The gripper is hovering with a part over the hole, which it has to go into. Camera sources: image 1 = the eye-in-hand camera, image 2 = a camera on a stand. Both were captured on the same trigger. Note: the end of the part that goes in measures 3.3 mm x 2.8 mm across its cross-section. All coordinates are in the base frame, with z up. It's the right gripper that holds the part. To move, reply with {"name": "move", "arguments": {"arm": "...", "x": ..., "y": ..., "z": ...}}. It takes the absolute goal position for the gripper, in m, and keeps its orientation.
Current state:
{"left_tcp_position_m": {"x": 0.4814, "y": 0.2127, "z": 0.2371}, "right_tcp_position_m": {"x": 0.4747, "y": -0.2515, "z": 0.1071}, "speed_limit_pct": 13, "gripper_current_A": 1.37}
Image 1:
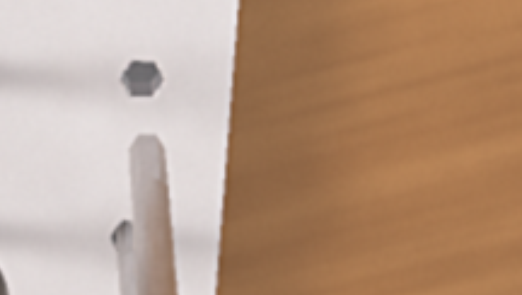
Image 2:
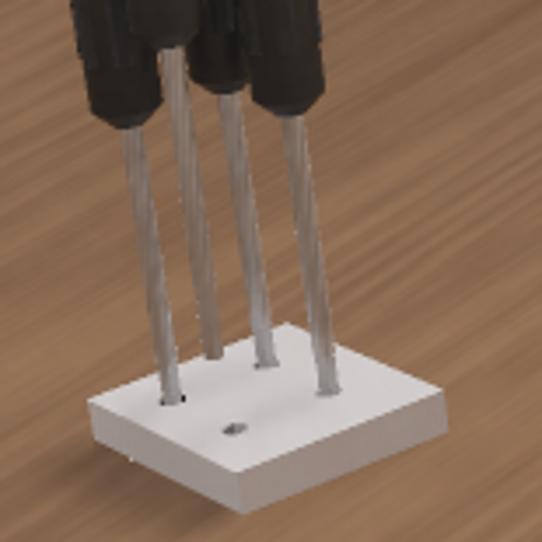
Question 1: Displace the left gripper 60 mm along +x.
{"name": "move", "arguments": {"arm": "left", "x": 0.5414, "y": 0.2127, "z": 0.2371}}
